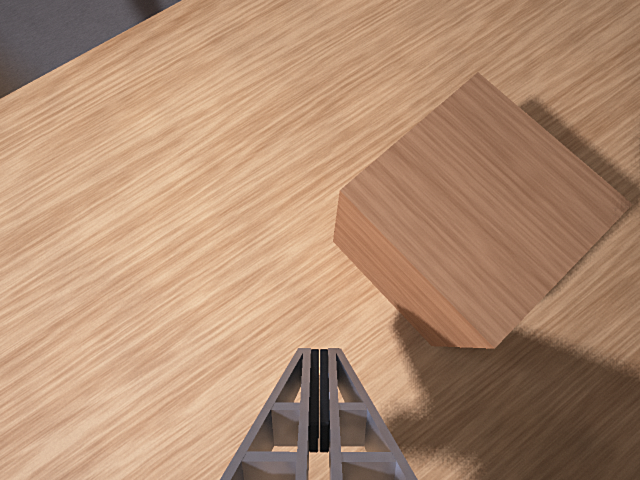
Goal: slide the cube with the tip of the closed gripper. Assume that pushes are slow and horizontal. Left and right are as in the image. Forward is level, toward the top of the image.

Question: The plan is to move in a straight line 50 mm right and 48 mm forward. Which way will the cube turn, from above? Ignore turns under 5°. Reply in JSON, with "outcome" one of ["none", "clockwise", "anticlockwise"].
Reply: {"outcome": "none"}

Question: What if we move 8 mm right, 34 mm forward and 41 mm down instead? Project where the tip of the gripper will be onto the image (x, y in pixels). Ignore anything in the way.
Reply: (338, 269)

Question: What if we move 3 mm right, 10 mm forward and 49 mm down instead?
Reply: (327, 331)

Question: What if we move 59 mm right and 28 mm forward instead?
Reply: (511, 265)
